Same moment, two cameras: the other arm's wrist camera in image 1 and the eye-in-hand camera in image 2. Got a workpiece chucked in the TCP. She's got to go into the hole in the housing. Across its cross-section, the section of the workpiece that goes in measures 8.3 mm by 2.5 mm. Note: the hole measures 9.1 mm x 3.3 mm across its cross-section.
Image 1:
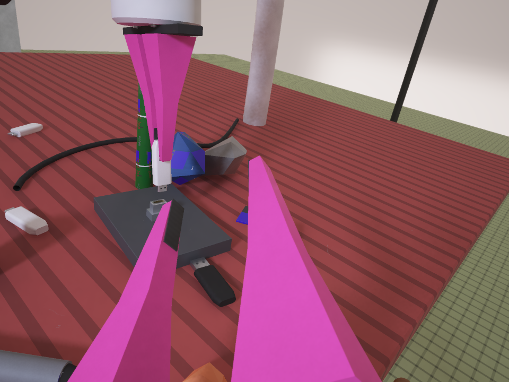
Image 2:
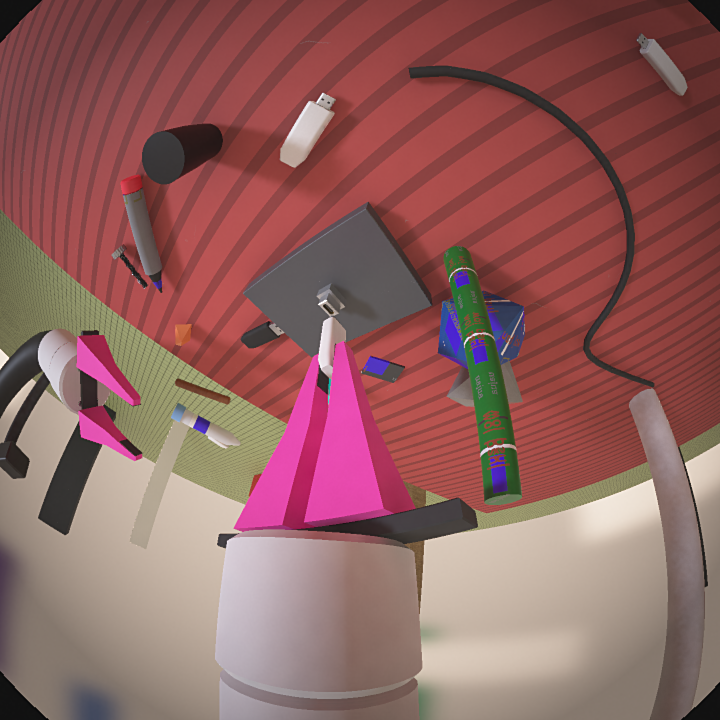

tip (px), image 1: (162, 191)
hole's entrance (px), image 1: (158, 201)
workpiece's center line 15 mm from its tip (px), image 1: (162, 174)
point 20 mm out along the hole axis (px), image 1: (159, 180)
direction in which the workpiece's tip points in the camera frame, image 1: [-0.06, 0.94, 0.34]
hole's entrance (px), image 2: (328, 309)
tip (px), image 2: (335, 319)
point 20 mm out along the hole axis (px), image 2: (321, 331)
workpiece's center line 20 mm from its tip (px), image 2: (333, 341)
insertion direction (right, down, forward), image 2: [0.10, -0.74, 0.67]
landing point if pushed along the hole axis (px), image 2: (337, 312)
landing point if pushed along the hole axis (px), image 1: (162, 198)
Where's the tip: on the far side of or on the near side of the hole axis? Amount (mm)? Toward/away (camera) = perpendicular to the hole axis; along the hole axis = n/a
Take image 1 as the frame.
far side, 5.2 mm
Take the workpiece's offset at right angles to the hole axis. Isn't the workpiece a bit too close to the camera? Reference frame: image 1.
No
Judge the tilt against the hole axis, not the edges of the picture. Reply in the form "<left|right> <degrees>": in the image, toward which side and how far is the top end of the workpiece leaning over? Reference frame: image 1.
left 4
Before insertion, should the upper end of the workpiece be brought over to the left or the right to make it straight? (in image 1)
right
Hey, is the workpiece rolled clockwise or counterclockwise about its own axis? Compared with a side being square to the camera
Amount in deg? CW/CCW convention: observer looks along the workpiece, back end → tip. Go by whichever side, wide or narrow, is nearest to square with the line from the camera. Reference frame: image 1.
Hard to tell from this view: somewhere between 9° clockwise and 38° counterclockwise. A closer look or another angle would help.
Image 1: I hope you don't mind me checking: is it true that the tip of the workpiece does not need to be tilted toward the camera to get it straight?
Yes
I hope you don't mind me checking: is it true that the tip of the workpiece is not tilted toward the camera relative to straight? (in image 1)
No
